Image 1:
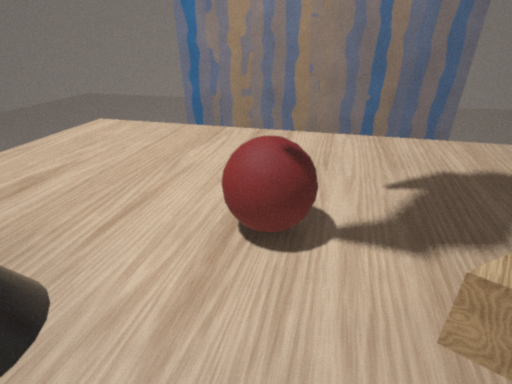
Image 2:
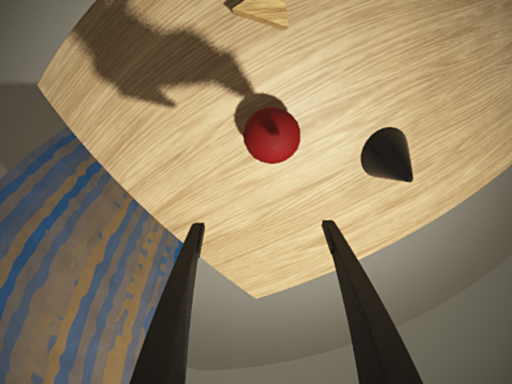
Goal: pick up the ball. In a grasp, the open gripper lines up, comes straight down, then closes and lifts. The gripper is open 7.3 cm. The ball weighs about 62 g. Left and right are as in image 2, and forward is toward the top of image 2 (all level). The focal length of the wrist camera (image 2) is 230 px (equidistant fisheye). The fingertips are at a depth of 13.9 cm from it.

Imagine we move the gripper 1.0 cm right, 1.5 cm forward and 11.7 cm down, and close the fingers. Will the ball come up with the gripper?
Yes

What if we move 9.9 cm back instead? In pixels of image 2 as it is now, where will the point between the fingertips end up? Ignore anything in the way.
[261, 300]

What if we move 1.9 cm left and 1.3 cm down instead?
[233, 211]
